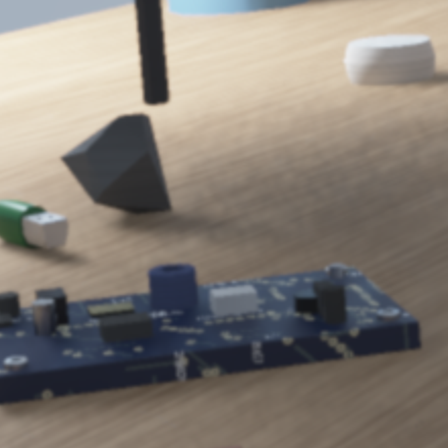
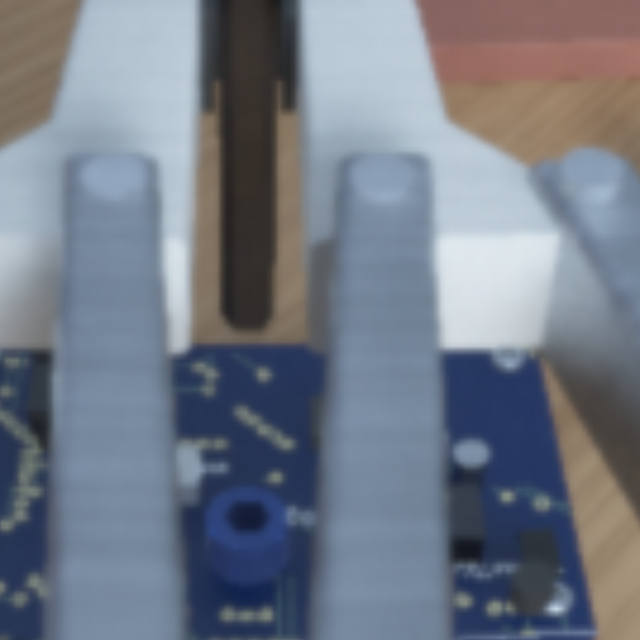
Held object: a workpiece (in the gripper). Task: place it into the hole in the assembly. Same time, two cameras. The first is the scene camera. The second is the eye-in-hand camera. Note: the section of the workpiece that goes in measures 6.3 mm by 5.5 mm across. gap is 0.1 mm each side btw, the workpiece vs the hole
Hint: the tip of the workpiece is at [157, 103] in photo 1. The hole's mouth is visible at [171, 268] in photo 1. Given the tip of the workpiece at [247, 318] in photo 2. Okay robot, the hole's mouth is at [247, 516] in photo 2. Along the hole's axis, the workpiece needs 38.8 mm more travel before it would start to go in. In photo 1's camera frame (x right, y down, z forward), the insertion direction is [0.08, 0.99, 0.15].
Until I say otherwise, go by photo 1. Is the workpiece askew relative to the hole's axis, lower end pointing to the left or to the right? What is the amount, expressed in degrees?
0 degrees

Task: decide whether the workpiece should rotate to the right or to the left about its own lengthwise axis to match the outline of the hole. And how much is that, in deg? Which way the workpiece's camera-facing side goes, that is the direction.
Can't tell exactly from this view: somewhere between 4 degrees left and 27 degrees right. A closer look or another angle would help.
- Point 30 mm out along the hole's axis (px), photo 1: [160, 141]
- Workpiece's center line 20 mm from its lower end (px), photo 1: [149, 17]
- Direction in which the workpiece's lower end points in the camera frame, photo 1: [0.08, 0.99, 0.15]
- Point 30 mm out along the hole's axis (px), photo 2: [247, 368]
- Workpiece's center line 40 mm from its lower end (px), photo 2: [248, 39]
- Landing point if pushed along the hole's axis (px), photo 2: [247, 516]
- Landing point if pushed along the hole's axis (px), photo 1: [171, 268]

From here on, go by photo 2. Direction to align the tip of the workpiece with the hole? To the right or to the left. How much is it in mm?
0 mm
